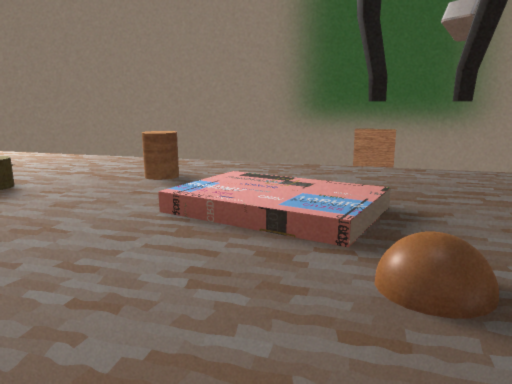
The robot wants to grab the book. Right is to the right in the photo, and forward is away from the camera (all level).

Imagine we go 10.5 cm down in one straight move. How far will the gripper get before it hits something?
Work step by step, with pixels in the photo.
Path of the gripper's tip: [415, 101] to [406, 208]
Height above the table: 9.9 cm to -0.5 cm
After 10.0 cm, a finger hits the table at [455, 212].
Answer: About 10.0 cm
